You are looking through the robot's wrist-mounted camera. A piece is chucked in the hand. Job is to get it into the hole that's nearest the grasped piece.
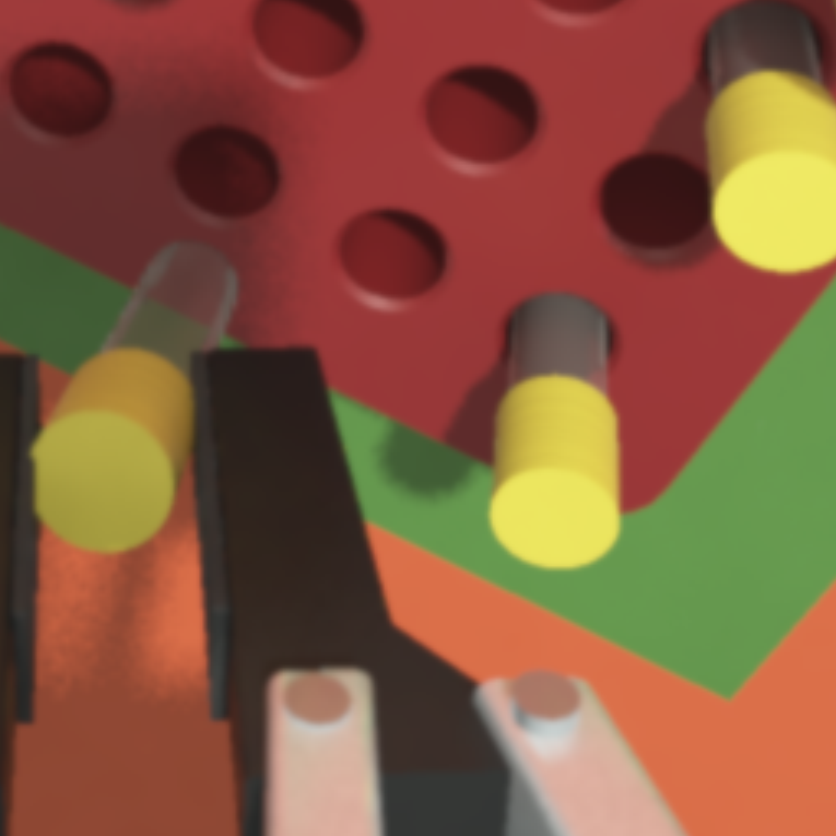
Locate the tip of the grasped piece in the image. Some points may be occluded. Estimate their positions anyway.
[192, 284]
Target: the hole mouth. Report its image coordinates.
[225, 177]
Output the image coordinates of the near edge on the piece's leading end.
[204, 245]
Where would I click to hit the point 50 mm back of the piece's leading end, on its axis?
[101, 478]
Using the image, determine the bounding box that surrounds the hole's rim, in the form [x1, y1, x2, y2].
[172, 131, 278, 222]
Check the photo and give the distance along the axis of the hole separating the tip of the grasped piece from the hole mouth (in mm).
11.3 mm
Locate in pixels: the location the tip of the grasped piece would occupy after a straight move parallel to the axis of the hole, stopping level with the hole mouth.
[210, 225]
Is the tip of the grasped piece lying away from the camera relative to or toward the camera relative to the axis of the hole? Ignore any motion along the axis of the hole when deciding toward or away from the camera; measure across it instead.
away
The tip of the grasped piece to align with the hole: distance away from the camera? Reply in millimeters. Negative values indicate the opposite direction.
-6.6
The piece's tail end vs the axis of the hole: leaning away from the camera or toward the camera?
toward
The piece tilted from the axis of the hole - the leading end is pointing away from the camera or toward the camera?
away
